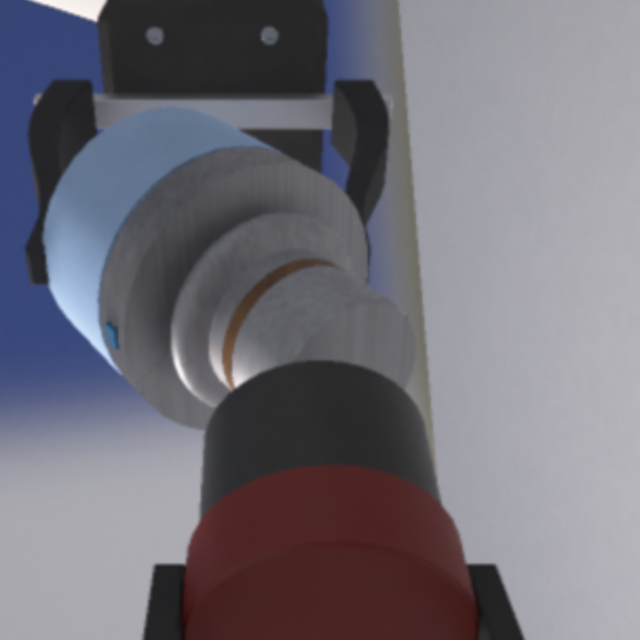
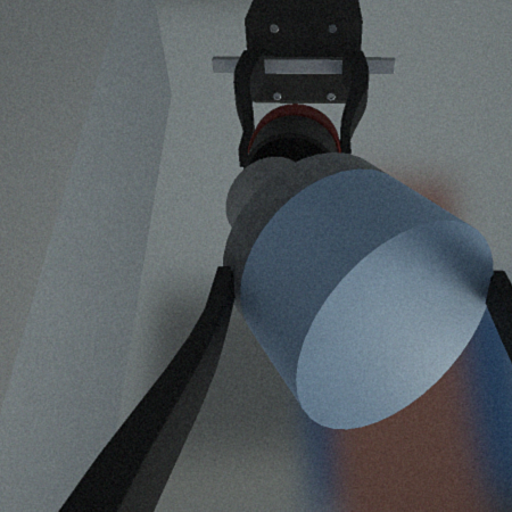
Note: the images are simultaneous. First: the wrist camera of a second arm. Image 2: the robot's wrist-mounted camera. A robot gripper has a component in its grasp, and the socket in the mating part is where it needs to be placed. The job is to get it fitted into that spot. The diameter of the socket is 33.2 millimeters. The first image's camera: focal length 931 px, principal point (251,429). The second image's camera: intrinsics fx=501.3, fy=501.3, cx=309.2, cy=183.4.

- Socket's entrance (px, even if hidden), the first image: (314,449)
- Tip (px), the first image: (350,380)
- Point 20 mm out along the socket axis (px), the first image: (309,375)
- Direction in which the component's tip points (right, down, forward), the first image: [0.53, 0.50, -0.69]
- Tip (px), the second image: (266,197)
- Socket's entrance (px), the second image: (290,179)
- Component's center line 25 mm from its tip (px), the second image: (302,231)
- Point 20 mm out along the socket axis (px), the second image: (287,201)
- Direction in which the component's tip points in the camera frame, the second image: [-0.50, -0.40, 0.76]
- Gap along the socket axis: 17.9 mm
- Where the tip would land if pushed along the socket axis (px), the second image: (271,177)
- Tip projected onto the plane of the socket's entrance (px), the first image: (359,447)
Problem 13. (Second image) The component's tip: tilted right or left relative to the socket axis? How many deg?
32 deg left
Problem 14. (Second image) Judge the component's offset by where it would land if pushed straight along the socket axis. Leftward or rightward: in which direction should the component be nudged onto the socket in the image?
Rightward
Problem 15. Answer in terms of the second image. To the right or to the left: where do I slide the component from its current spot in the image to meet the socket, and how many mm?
To the right, 7.2 mm
